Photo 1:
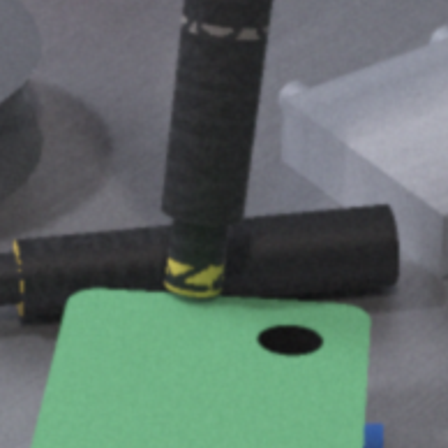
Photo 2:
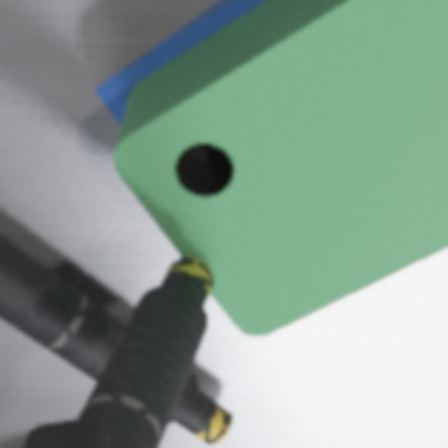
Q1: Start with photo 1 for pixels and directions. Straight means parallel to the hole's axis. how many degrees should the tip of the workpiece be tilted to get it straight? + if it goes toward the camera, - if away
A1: -10°

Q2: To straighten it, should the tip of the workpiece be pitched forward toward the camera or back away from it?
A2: The tip should be pitched back away from the camera.

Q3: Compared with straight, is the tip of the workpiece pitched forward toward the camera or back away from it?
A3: The tip is pitched forward toward the camera.

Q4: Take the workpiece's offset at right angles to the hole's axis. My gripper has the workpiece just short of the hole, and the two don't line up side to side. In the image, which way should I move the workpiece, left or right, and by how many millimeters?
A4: Right, 12 mm

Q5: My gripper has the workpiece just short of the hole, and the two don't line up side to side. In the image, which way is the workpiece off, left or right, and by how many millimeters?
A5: Left, 12 mm

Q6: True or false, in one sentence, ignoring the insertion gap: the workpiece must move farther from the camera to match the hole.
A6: False, it must not move farther from the camera.

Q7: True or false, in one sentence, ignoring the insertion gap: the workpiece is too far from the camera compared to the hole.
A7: True, it is too far from the camera.

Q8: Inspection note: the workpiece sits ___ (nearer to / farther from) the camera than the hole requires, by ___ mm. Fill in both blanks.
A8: Farther from, 11 mm

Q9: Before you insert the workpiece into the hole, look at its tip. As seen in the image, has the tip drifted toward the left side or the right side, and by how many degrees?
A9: The left side, 5 degrees
